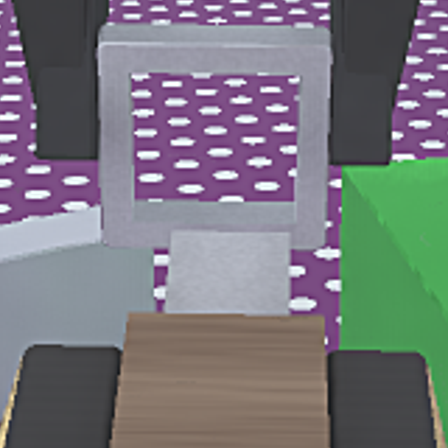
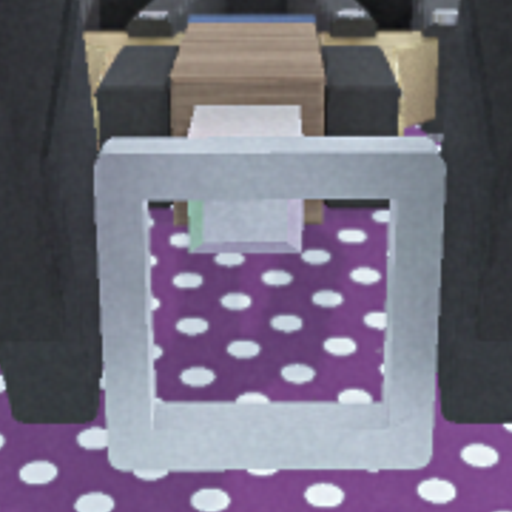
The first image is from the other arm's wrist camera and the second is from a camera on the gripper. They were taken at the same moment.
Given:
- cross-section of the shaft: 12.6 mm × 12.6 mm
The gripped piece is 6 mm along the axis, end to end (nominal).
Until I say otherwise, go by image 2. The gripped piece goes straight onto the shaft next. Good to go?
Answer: Yes. It's lined up and straight, so slide it straight on.

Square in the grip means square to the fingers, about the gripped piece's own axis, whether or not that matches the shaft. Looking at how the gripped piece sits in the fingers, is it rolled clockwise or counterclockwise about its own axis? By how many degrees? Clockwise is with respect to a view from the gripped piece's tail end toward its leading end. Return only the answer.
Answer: 0 degrees
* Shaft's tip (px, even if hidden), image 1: (230, 273)
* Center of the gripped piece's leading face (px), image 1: (214, 150)
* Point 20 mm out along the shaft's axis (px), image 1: (234, 185)
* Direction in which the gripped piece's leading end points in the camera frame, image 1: [0.01, 0.51, -0.86]
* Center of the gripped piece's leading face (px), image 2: (268, 295)
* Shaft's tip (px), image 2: (244, 202)
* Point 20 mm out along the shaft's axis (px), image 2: (241, 259)
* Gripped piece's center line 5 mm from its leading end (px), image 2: (269, 315)
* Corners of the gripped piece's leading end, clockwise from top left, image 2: (99, 136), (437, 135), (423, 440), (114, 441)
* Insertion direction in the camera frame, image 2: [0.01, -0.39, 0.92]
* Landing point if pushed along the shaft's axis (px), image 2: (269, 204)
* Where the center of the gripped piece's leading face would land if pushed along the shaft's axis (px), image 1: (206, 275)
